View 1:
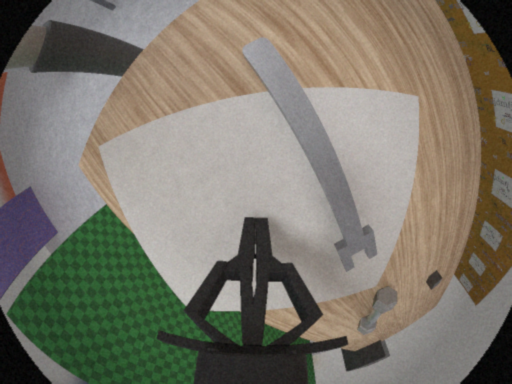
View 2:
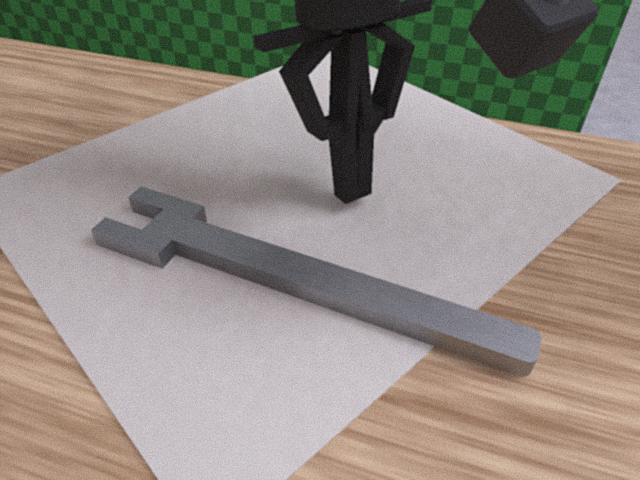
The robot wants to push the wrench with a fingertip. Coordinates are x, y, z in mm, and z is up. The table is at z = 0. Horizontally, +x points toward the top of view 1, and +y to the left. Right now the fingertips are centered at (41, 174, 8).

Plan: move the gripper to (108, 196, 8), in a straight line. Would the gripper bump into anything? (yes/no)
no

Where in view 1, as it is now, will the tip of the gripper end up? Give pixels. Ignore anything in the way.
(225, 143)

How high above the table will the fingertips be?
8 mm
